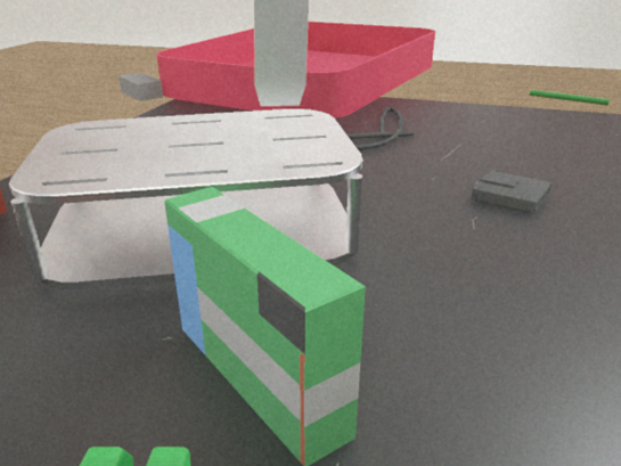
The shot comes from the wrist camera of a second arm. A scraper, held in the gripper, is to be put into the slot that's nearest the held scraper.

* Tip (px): [280, 105]
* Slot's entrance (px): [299, 138]
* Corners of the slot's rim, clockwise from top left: [272, 138], [325, 135], [327, 137], [273, 141]
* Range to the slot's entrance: 23.4 cm
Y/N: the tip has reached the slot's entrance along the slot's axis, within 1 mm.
No
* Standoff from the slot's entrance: 13.2 mm
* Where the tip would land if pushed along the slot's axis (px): [280, 138]
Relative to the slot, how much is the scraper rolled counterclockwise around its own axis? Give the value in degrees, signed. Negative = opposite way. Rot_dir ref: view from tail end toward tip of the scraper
0
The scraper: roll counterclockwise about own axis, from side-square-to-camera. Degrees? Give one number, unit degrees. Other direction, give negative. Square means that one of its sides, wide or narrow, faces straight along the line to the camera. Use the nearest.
7
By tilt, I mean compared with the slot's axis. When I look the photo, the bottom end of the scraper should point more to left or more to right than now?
right
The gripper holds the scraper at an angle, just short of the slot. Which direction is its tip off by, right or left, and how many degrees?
Left, 2 degrees
